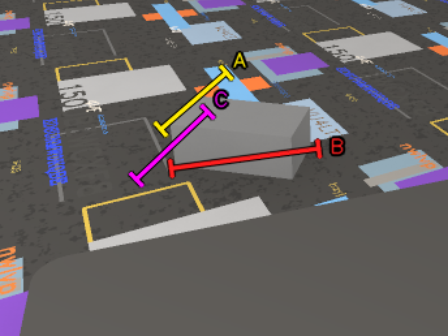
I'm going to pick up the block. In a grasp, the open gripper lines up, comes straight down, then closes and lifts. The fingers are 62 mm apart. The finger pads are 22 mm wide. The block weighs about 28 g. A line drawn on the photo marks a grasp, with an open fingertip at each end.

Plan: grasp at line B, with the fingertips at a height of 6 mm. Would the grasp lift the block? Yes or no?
No
